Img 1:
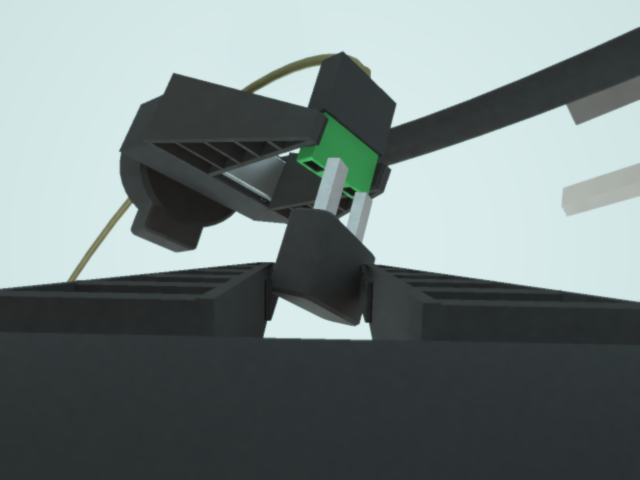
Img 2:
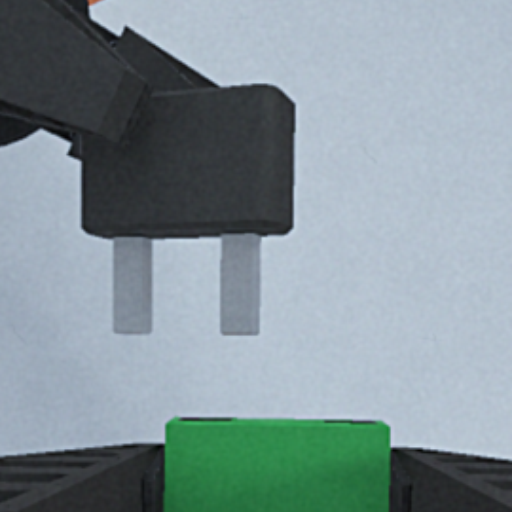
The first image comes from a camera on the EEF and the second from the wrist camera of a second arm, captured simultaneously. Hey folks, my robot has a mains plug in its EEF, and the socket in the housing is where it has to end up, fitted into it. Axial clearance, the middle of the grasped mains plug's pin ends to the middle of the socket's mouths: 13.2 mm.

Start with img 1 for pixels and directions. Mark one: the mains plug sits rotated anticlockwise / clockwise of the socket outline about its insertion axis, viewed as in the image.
clockwise

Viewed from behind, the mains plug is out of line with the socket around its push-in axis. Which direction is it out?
Clockwise

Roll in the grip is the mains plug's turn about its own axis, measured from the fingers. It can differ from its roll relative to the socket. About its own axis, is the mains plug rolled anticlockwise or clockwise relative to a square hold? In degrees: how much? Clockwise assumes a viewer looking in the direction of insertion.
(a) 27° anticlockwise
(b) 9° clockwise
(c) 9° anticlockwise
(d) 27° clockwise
a

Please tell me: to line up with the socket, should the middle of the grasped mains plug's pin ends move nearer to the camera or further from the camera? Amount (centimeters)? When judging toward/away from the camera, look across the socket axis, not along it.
3.4 cm further

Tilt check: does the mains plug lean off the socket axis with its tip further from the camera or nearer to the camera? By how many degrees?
0°
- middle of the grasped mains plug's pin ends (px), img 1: [352, 179]
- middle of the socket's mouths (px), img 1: [333, 179]
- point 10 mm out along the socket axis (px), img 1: [326, 202]
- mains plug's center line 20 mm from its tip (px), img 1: [336, 238]
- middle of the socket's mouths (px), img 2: [278, 420]
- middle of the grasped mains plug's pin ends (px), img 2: [185, 335]
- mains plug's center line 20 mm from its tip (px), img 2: [185, 226]
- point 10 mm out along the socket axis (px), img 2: [279, 354]
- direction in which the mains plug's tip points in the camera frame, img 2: [-0.02, 1.00, 0.09]
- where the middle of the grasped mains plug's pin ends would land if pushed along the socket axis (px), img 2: [184, 405]
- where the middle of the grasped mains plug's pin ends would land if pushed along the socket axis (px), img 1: [362, 143]
